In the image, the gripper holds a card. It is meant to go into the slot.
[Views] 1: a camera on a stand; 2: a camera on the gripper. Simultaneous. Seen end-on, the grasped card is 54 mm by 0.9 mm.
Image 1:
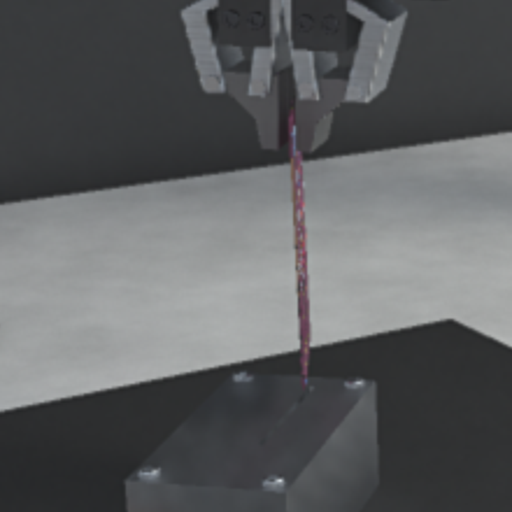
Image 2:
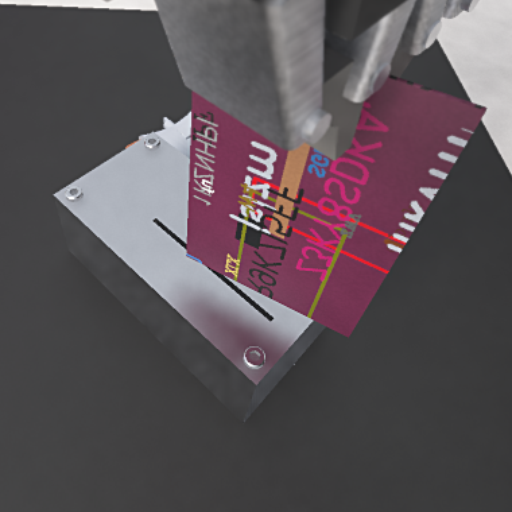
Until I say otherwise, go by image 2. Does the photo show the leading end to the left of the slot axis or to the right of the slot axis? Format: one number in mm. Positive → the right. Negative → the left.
18.7

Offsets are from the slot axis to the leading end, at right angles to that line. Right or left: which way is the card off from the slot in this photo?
It's off to the right.

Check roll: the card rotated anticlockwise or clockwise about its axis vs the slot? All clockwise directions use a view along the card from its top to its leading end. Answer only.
Anticlockwise

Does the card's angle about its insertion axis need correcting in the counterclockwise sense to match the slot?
No.

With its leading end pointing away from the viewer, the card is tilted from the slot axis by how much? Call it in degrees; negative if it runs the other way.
0

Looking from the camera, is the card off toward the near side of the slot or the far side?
Near side

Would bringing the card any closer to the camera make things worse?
Yes

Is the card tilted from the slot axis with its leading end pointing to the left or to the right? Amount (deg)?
0 deg

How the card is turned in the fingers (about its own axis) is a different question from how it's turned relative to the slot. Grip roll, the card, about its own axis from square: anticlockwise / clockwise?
Anticlockwise
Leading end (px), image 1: (306, 362)
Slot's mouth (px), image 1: (287, 415)
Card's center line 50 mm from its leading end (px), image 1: (299, 213)
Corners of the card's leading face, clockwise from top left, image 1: (308, 338), (310, 338), (305, 388), (302, 388)
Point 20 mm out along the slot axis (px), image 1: (283, 355)
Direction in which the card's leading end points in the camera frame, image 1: [0.05, 0.94, 0.32]
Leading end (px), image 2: (263, 294)
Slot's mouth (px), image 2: (209, 266)
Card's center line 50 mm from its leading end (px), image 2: (293, 187)
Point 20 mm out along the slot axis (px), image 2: (212, 231)
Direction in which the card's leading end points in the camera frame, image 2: [-0.06, 0.66, 0.75]
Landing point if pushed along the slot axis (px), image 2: (259, 309)
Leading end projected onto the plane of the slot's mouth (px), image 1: (308, 391)
